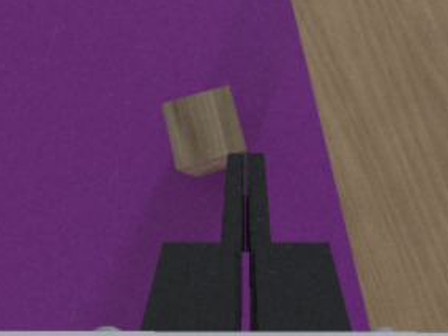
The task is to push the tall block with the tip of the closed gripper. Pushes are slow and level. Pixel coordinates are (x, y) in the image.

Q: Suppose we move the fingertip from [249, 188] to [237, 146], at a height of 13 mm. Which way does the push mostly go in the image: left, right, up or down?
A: up

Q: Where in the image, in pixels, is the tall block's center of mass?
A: [210, 137]

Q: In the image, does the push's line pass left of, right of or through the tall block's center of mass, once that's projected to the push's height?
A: Right of it

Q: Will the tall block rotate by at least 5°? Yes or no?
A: Yes
